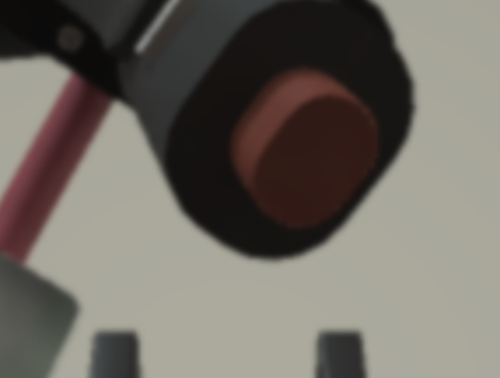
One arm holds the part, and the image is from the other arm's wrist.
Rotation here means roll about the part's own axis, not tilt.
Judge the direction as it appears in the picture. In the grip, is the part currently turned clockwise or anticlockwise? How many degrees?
clockwise, 4 degrees
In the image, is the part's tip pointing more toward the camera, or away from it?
toward
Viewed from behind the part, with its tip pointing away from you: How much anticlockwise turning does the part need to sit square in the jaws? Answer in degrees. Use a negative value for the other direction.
-4
